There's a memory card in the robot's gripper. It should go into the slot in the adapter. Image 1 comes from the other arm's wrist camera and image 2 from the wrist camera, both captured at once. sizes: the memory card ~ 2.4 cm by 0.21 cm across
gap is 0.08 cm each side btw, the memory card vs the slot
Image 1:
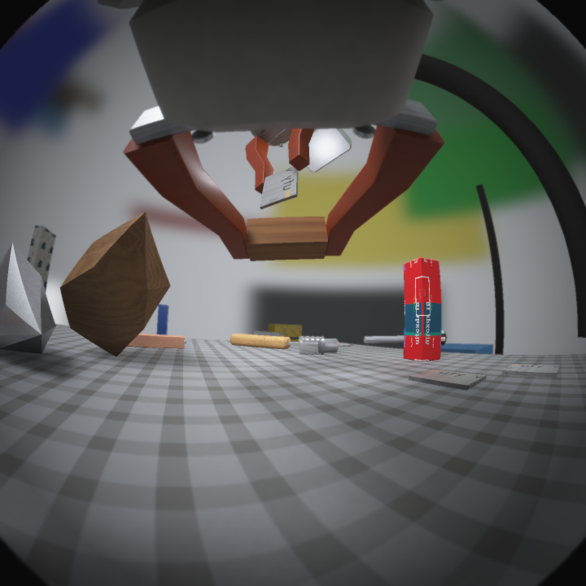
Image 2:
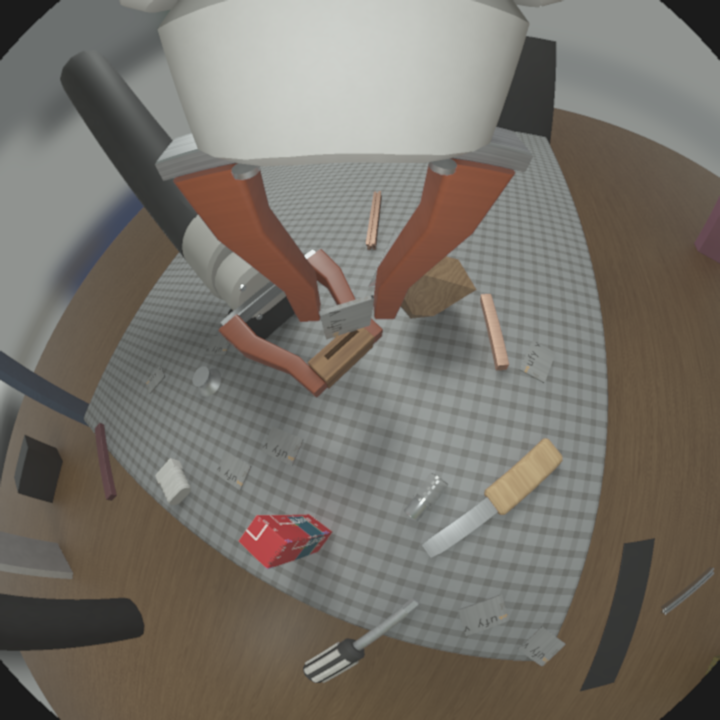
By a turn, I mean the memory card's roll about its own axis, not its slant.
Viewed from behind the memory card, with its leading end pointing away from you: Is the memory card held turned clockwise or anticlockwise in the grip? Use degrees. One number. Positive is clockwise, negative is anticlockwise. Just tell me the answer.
-17
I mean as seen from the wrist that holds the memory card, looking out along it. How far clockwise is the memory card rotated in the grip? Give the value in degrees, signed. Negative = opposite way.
-17
